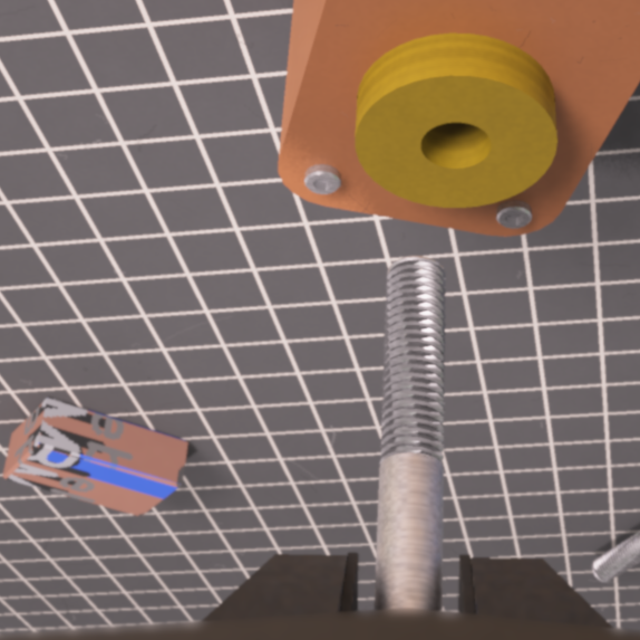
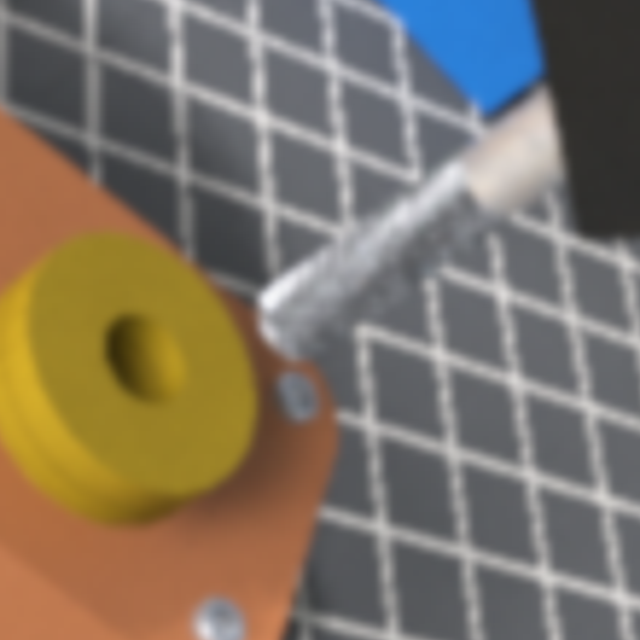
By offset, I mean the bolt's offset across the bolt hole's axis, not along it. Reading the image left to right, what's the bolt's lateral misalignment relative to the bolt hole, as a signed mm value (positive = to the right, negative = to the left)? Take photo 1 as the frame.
-4.0 mm

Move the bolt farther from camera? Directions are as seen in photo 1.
No

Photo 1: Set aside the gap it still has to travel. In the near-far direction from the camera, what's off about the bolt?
It's too far from the camera.

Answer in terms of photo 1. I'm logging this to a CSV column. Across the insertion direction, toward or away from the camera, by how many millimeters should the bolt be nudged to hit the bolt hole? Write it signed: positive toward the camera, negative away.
2.3
